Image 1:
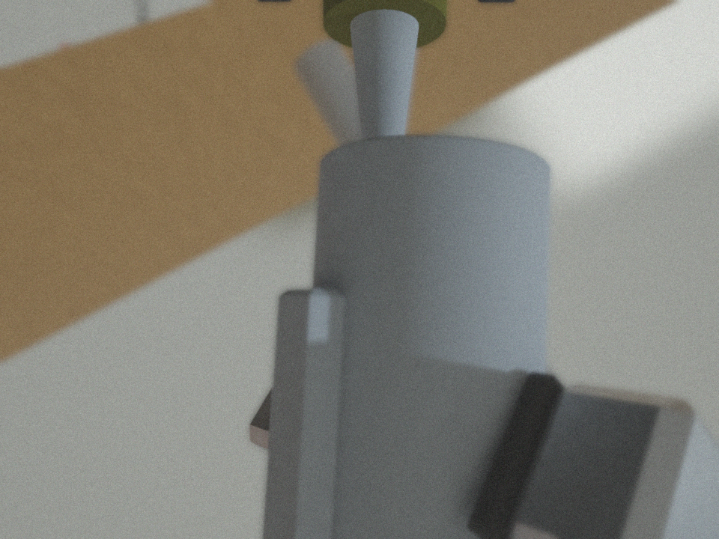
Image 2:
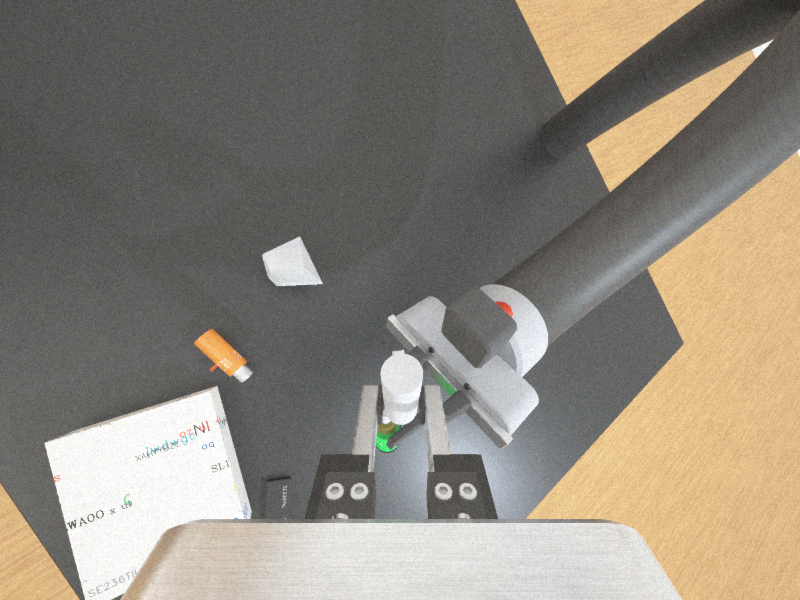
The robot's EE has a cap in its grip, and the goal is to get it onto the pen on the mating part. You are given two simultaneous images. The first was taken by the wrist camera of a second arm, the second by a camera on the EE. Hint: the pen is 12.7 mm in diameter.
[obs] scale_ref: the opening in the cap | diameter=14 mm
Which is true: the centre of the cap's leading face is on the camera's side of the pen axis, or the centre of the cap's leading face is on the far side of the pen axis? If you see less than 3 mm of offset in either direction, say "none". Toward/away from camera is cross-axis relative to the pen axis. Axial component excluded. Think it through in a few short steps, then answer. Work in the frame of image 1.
Image 1: leading end at (433, 167), pen at (382, 145)
Image 2: leading end at (400, 407), pen at (385, 413)
Let g be the gap along the axis, d the offset away from image 1's camera, and s the offset to the right in image 1
s ≈ 4.3 mm
In image 1 it looks 1.7 mm out along the axis: 0.96 g + 0.27 d - 0.01 s = 1.7
In image 2 it looks 8.7 mm across the axis (right is positive): -0.8 d + 0.6 s = 8.7
Solving: g = 4.0 mm, d = -7.6 mm
So: Camera's side
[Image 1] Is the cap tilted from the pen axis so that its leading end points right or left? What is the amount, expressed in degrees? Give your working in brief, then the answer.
Leading end at (433, 167)
20 mm back along its center line: (421, 430)
If it were straight, that would be at (430, 429)
The difference has a component of 9.7 px left
At about 13.4 px/mm, that's 9.7 / 13.4 = 0.7 mm
Its rear end leans asin(0.7 / 20) = 2° that way, so its leading end points right
So: Right, 2°
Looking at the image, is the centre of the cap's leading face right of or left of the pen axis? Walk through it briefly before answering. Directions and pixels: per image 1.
Leading end at (433, 167), pen at (382, 145)
Gap along the axis ≈ 4.0 mm
Pushed straight on, it lands at (433, 118)
Its miss has a component of 50.4 px right
Scale that way ≈ 11.84 px/mm
Offset = 50.4 / 11.84 = 4.3 mm
So: Right
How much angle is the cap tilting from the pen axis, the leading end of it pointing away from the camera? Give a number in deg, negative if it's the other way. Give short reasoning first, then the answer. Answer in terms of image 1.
Leading end at (433, 167)
20 mm back along its center line: (421, 430)
If it were straight, that would be at (430, 429)
The difference has a component of 0.7 px towards the camera
At about 2.61 px/mm, that's 0.7 / 2.61 = 0.3 mm
Its rear end leans asin(0.3 / 20) = 1° that way, so its leading end points away from the camera
So: 1
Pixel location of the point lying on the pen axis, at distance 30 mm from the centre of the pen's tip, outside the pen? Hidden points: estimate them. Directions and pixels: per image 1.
(377, 481)
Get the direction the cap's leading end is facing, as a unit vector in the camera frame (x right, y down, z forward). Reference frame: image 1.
[0.05, -0.99, 0.09]
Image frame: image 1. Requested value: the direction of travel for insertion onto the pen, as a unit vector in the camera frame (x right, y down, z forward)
[0.02, -1.00, 0.08]
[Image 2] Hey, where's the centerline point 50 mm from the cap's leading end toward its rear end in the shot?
(401, 374)
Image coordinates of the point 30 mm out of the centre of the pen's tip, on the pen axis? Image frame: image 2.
(384, 398)
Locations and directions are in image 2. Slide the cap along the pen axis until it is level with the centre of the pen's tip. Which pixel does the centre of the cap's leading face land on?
(400, 409)
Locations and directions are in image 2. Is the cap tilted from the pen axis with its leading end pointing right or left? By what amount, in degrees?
Right, 1°
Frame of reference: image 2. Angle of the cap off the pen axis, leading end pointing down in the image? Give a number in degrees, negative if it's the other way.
2
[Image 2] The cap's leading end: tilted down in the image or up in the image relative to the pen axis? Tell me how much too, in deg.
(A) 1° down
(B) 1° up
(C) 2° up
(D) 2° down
D
